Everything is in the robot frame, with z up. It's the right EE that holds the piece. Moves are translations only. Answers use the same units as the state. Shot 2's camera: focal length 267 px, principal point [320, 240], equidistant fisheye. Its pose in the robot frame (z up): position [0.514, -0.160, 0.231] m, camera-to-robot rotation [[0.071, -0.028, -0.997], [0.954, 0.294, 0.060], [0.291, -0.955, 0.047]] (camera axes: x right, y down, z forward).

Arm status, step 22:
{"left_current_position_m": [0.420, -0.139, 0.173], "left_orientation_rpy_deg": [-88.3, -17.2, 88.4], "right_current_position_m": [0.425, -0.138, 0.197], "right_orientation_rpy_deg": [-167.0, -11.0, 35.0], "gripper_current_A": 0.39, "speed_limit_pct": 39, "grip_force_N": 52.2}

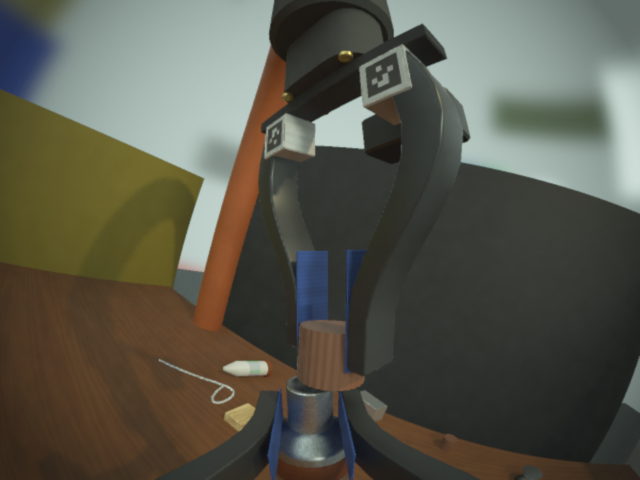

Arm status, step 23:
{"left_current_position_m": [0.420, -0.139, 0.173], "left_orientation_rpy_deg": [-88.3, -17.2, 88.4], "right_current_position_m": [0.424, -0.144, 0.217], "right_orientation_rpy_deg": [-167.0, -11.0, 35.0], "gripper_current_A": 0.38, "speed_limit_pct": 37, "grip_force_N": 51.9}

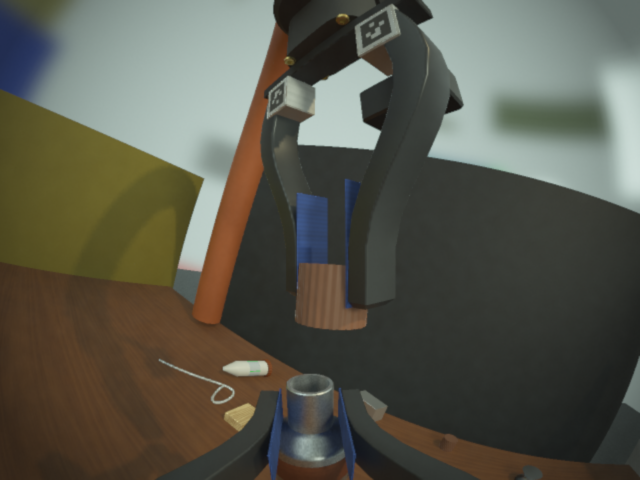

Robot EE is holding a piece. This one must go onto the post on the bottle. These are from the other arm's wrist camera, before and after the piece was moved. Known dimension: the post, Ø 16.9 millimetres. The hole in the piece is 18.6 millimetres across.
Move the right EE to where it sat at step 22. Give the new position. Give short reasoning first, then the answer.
Now at [0.424, -0.144, 0.217]
Move by [0.001, 0.006, -0.020]
x: 0.424 + 0.001 = 0.425
y: -0.144 + 0.006 = -0.138
z: 0.217 - 0.020 = 0.197
Answer: [0.425, -0.138, 0.197]
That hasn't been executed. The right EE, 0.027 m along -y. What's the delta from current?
[0.000, -0.027, 0.000]
